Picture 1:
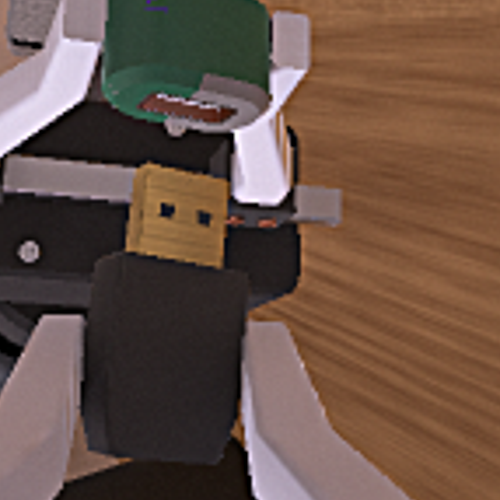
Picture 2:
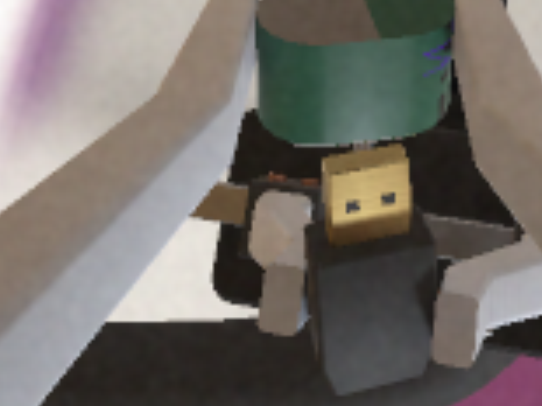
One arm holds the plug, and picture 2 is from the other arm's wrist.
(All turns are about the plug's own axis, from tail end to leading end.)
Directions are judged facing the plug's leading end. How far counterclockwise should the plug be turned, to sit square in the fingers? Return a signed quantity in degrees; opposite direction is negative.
-24.9
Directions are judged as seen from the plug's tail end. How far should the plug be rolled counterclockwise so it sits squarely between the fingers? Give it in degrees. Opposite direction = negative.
+24.9
